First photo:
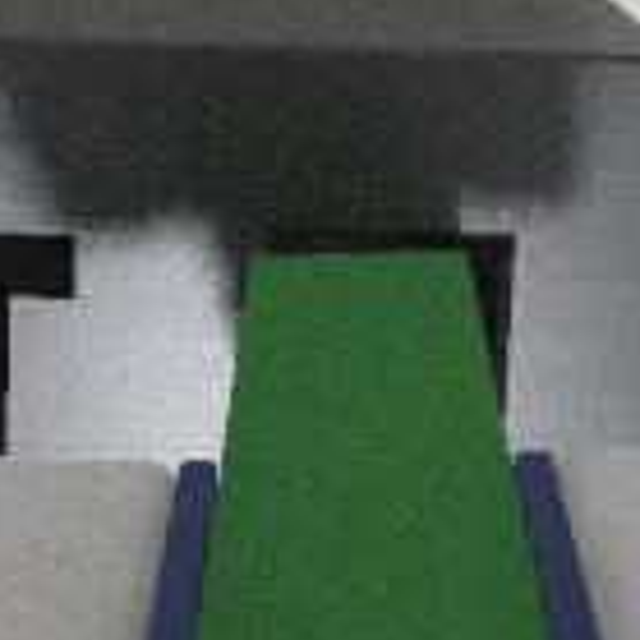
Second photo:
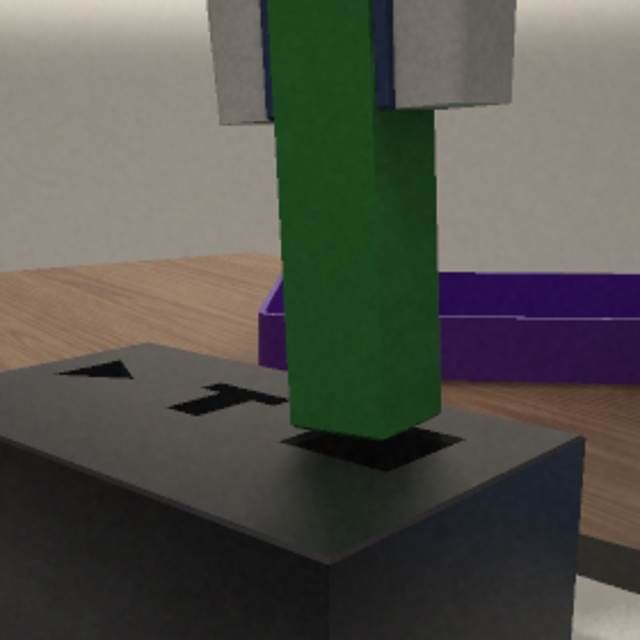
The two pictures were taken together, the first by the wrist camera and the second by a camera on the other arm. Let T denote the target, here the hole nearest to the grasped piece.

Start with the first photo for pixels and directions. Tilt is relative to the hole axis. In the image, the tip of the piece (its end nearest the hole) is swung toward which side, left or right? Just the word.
right
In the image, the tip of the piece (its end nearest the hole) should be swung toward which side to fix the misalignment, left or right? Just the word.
left
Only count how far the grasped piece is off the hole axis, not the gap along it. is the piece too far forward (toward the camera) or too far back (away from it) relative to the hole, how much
too far forward, 1.1 mm
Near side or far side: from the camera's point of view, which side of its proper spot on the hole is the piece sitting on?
Near side
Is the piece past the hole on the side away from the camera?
No
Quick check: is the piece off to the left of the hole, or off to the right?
It's off to the left.
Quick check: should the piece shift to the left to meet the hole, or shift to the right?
It should shift to the right.
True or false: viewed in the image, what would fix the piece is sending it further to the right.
True
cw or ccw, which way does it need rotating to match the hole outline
cw
